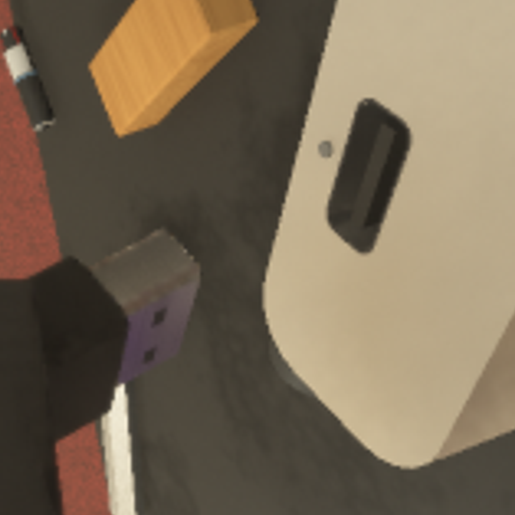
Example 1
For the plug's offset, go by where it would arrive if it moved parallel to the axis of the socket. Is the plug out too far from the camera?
No

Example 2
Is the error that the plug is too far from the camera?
No

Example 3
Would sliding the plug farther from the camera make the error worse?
No

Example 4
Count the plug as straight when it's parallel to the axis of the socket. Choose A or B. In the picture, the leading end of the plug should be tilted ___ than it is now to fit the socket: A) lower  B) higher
A

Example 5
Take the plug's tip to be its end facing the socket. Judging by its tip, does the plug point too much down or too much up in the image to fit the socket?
up

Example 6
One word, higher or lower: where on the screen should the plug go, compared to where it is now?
higher

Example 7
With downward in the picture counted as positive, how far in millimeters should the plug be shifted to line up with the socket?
-5 mm

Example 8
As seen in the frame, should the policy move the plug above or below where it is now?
Above

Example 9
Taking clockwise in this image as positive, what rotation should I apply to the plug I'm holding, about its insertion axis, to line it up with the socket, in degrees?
-10°

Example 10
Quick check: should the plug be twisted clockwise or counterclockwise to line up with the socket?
counterclockwise

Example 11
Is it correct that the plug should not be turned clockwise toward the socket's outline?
Yes
